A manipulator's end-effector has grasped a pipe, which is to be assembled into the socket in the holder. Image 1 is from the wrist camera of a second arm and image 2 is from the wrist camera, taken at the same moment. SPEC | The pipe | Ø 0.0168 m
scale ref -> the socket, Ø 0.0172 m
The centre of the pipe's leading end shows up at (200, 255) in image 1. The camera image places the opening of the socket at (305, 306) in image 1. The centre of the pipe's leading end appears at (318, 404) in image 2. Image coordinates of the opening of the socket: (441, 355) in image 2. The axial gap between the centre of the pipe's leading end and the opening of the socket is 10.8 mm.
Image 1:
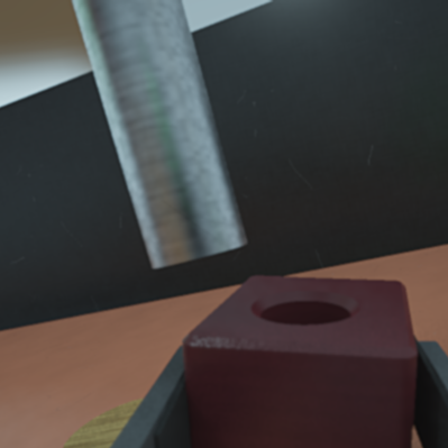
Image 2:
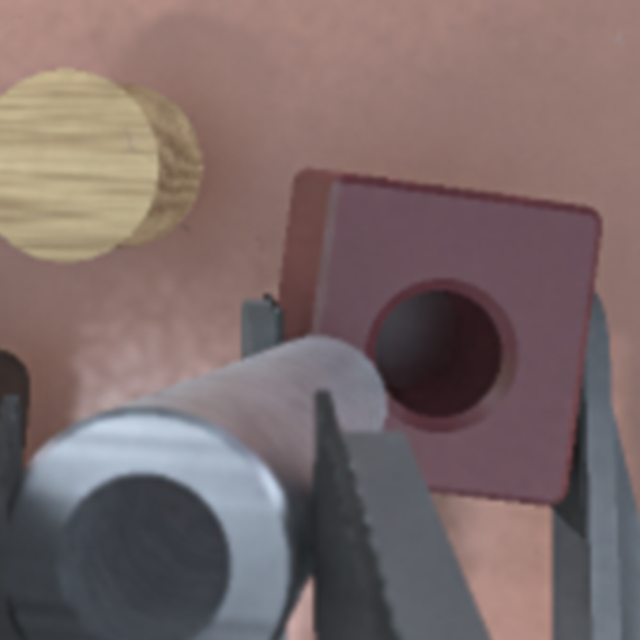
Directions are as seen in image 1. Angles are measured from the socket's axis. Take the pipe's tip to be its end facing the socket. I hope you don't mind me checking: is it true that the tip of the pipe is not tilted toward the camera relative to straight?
No
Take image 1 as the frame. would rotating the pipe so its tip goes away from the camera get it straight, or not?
yes
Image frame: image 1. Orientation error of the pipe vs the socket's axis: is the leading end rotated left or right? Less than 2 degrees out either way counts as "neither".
Right
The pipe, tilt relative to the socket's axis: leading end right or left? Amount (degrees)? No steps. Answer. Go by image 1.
13 degrees right
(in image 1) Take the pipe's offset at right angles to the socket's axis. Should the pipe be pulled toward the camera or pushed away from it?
pushed
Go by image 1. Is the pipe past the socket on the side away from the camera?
No
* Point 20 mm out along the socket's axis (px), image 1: (304, 199)
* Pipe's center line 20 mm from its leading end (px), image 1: (168, 141)
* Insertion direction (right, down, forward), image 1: [0.01, 0.97, 0.25]
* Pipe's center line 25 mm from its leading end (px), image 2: (298, 422)
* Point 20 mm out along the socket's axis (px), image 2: (481, 380)
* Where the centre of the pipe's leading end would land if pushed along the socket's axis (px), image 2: (305, 389)
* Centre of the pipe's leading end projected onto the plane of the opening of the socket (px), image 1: (204, 313)
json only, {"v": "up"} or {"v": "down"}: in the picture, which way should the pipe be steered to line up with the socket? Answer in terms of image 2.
{"v": "up"}
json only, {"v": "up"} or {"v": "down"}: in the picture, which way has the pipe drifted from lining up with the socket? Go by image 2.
{"v": "down"}
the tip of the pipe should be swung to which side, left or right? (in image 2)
left
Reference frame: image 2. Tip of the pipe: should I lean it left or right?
Left.
